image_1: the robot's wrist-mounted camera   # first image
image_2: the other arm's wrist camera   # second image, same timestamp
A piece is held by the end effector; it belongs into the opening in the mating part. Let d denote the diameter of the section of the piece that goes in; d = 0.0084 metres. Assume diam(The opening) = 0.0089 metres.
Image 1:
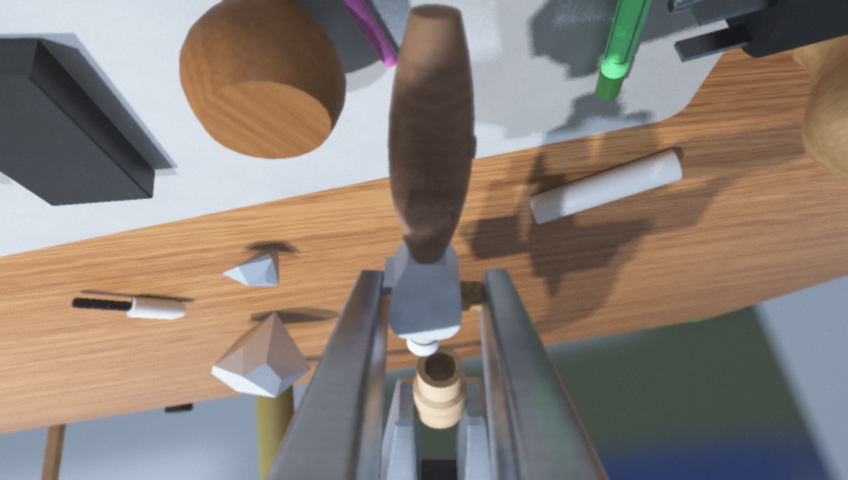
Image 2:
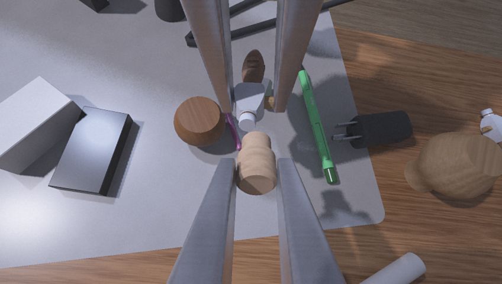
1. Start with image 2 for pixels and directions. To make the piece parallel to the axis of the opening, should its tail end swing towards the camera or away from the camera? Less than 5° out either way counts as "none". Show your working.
Tip at (247, 125)
50 mm back along its center line: (252, 74)
If it were straight, that would be at (249, 74)
The difference has a component of 0.2 px away from the camera
At about 1.44 px/mm, that's 0.2 / 1.44 = 0.1 mm
Its tail end leans asin(0.1 / 50) = 0° that way
Answer: none
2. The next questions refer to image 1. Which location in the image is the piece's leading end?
(423, 342)
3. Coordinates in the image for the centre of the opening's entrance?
(440, 366)
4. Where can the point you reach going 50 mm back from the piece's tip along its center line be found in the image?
(429, 188)
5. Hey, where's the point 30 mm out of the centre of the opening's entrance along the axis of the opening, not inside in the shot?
(440, 300)
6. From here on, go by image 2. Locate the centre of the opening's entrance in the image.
(256, 142)
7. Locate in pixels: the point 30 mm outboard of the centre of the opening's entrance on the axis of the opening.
(256, 103)
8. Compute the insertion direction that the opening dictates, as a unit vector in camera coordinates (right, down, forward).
[0.00, 0.70, -0.72]
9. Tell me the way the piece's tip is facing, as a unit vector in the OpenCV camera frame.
[-0.04, 0.69, -0.72]
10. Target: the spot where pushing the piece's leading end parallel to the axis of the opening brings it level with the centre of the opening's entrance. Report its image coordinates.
(246, 142)
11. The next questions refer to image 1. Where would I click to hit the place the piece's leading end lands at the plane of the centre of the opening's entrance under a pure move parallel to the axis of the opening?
(424, 365)
